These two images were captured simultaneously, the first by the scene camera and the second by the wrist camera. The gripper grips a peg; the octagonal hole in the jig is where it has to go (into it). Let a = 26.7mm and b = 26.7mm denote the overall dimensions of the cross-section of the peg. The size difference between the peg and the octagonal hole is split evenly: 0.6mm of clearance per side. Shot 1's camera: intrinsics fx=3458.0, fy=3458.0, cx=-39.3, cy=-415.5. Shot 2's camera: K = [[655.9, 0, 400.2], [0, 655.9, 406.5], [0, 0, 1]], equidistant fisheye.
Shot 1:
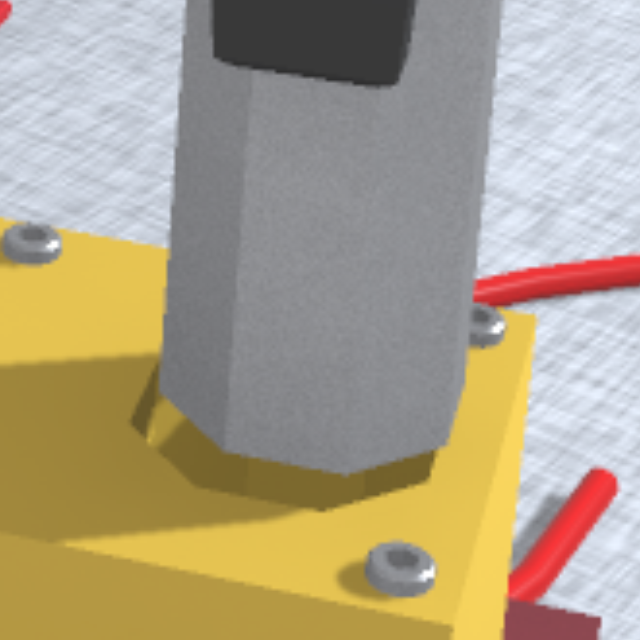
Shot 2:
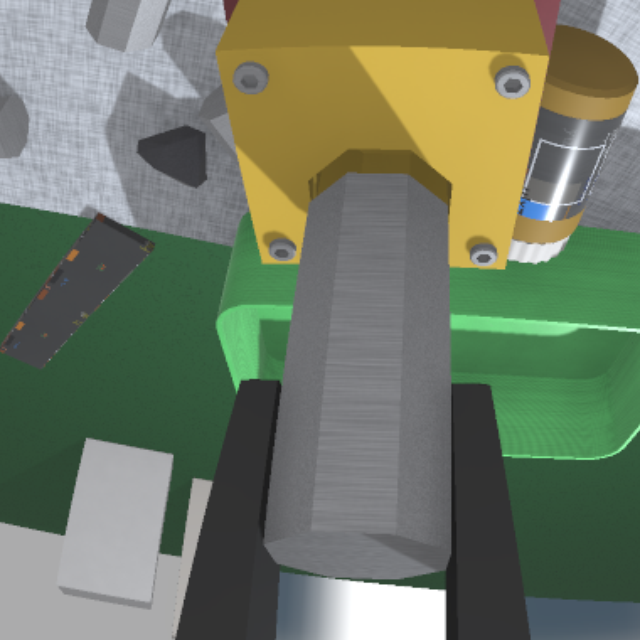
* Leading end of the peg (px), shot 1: (312, 388)
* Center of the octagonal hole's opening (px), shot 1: (288, 420)
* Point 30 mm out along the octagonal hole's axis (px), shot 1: (313, 130)
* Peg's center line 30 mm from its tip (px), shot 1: (337, 95)
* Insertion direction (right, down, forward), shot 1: [-0.04, 0.95, 0.31]
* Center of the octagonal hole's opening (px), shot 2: (380, 202)
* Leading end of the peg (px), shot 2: (378, 222)
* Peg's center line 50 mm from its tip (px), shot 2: (364, 456)
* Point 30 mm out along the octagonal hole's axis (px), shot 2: (372, 324)
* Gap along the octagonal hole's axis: 3.9 mm
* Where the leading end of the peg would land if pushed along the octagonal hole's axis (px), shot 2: (379, 209)
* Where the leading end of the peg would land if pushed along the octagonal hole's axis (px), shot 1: (309, 424)

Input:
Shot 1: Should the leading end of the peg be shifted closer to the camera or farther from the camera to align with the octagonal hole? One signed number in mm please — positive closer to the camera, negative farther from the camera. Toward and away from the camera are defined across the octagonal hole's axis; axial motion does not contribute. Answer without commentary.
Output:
-0.4

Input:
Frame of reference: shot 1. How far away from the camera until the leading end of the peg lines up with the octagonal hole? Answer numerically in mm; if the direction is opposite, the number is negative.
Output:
0.4
